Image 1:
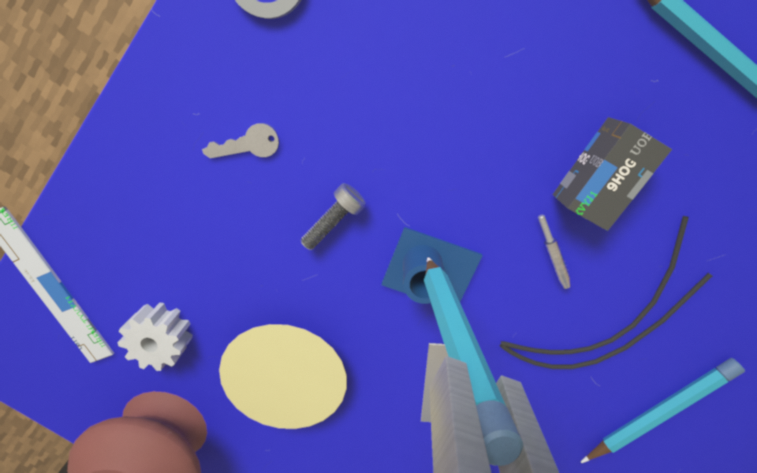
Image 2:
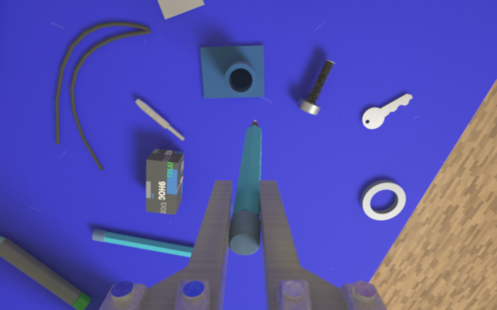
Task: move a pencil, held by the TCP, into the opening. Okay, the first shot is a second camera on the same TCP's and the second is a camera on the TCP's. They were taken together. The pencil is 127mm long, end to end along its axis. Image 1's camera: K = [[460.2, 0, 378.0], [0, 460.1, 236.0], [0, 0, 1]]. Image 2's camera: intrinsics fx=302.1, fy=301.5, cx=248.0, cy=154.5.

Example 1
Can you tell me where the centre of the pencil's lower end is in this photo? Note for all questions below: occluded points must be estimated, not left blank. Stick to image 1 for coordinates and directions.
(428, 258)
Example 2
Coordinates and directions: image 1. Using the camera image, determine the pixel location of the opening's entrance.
(425, 284)
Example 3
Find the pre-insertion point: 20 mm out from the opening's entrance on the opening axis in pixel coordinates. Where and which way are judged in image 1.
(427, 302)
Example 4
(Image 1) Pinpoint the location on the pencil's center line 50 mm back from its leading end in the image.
(445, 304)
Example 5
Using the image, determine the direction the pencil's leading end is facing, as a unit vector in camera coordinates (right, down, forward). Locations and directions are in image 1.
[-0.04, -0.32, 0.95]
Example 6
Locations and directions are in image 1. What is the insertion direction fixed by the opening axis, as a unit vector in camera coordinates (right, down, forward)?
[0.04, -0.37, 0.93]
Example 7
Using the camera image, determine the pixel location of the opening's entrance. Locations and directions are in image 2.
(240, 80)
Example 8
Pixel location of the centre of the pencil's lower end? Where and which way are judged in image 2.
(255, 120)
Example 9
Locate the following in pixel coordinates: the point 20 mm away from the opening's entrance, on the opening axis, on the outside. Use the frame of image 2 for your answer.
(240, 83)
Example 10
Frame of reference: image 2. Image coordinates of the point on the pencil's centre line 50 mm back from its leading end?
(252, 149)
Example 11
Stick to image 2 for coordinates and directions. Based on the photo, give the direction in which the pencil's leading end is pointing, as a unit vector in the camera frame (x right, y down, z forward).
[0.05, -0.42, 0.91]
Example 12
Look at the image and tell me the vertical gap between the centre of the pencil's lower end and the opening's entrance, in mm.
24 mm
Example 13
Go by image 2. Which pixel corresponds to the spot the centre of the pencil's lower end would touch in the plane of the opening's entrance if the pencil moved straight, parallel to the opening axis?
(254, 113)
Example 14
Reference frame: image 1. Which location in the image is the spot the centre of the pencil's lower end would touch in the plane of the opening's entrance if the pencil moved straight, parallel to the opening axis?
(425, 240)
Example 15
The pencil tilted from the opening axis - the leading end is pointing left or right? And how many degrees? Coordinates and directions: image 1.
left, 5°
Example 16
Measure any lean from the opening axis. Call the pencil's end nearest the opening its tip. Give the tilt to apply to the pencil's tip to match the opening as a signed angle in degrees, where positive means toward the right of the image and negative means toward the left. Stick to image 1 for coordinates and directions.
+5°
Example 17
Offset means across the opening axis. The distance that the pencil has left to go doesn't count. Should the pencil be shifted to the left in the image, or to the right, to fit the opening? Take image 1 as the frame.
It should be shifted to the left.
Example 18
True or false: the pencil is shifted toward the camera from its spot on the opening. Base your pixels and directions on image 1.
True
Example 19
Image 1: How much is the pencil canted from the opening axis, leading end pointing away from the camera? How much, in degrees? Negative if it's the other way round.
2
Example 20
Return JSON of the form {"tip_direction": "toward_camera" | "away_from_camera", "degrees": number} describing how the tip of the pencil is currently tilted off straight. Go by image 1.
{"tip_direction": "away_from_camera", "degrees": 2}
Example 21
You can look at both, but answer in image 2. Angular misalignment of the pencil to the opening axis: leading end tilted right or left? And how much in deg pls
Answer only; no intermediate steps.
right, 3°
